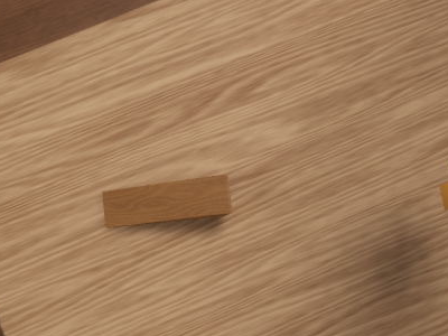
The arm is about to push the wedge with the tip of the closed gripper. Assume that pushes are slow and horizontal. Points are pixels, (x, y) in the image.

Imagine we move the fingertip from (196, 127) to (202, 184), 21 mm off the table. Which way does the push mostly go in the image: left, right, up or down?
down

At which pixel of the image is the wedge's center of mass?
(181, 200)

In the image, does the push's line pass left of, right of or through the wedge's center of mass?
Right of it

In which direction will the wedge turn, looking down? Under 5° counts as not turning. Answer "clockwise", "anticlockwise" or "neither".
clockwise
